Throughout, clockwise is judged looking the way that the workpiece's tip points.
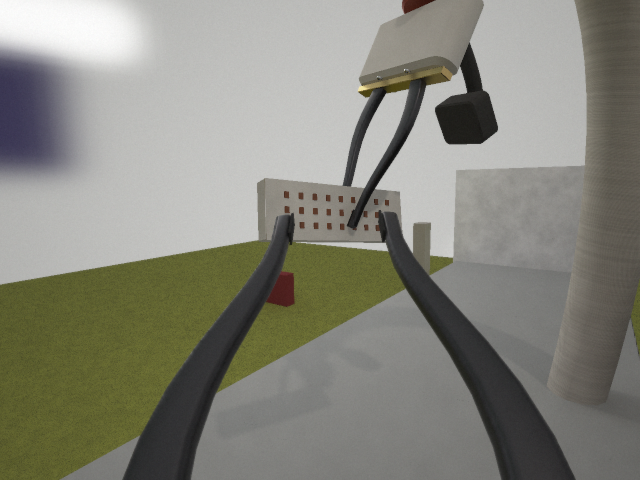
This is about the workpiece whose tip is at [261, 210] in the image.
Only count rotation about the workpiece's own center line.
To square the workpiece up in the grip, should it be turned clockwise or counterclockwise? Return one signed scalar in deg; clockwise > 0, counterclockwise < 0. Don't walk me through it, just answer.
-17
